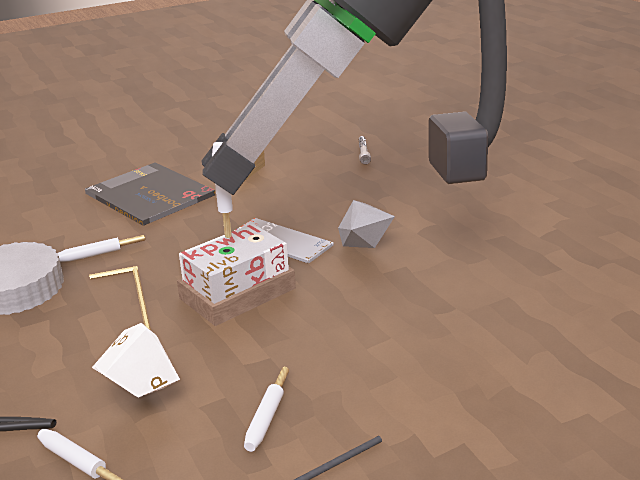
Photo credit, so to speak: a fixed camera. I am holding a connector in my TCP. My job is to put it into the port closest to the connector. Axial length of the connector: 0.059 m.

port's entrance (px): (226, 250)
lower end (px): (228, 236)
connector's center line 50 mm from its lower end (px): (219, 158)
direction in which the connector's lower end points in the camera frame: [0.04, 0.87, 0.49]
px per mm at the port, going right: 1.7
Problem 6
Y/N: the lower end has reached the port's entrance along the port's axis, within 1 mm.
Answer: no
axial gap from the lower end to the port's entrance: 7.3 mm
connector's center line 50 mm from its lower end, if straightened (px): (219, 158)
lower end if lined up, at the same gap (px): (225, 239)
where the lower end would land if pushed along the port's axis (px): (229, 247)
